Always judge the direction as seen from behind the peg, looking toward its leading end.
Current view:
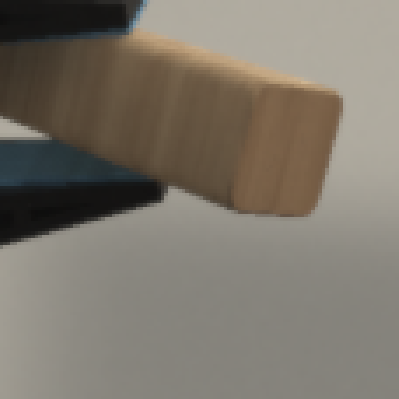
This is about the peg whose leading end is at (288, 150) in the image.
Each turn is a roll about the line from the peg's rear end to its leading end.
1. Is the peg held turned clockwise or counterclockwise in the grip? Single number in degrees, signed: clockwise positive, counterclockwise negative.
-30
